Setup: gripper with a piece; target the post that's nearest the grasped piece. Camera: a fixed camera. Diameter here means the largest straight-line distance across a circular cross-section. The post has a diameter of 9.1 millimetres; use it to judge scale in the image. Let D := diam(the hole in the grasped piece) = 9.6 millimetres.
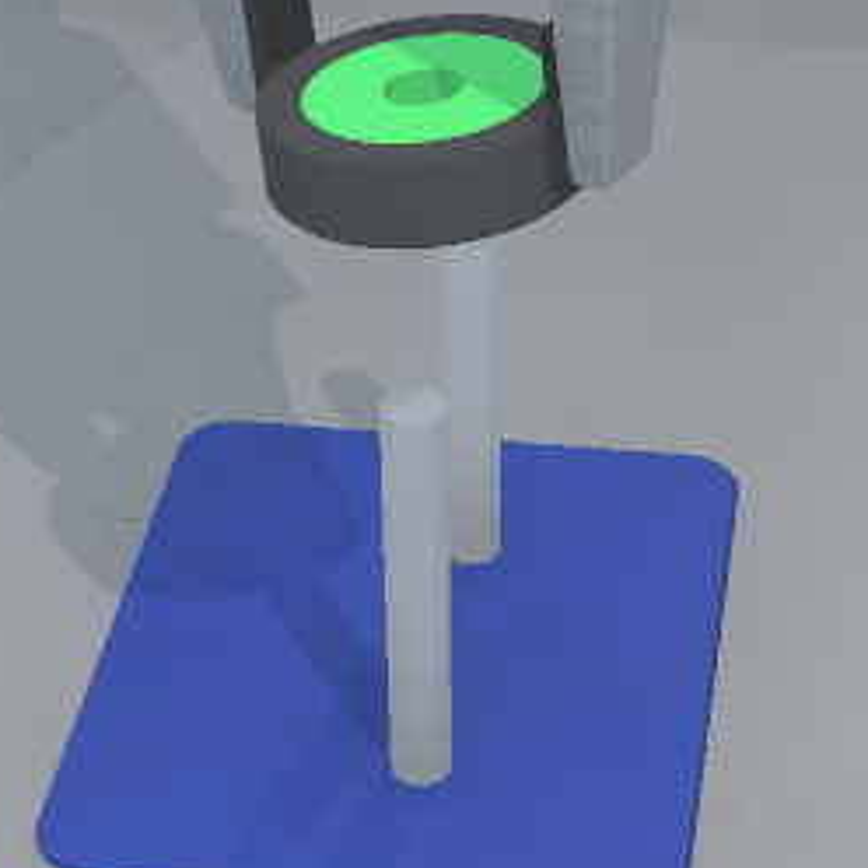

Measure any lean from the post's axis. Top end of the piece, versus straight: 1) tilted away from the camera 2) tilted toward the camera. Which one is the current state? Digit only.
1

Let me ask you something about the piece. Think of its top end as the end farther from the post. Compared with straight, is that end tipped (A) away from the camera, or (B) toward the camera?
A

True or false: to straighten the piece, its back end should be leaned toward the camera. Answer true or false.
true

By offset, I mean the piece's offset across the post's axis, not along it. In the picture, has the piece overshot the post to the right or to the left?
It has overshot to the right.

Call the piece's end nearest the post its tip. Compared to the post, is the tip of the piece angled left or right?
Right.

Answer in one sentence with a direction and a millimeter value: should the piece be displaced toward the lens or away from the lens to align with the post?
It should be displaced 14 mm away from the lens.

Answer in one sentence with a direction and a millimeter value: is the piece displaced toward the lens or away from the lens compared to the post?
It is displaced 14 mm toward the lens.

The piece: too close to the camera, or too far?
Too close
